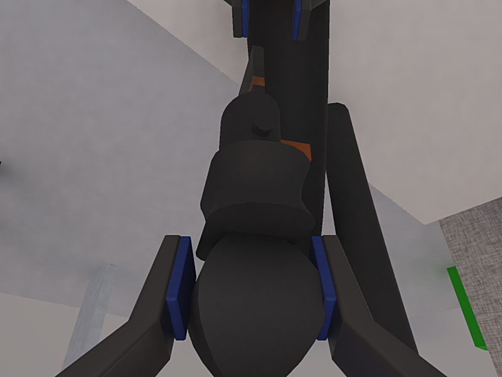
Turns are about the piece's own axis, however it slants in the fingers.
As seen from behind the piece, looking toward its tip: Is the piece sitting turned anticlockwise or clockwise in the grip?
clockwise
